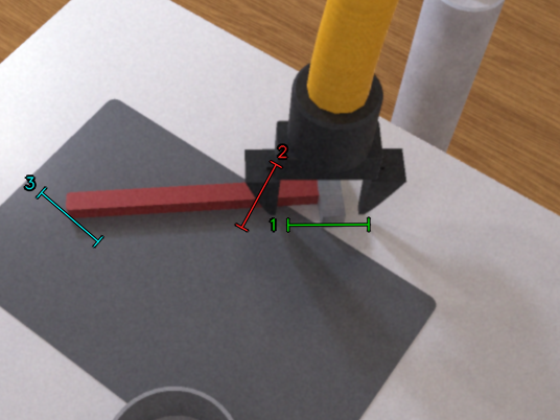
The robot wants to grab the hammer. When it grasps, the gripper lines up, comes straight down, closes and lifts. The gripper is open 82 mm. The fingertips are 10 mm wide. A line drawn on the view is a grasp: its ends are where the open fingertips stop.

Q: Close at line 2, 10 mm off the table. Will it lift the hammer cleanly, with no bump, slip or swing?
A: No
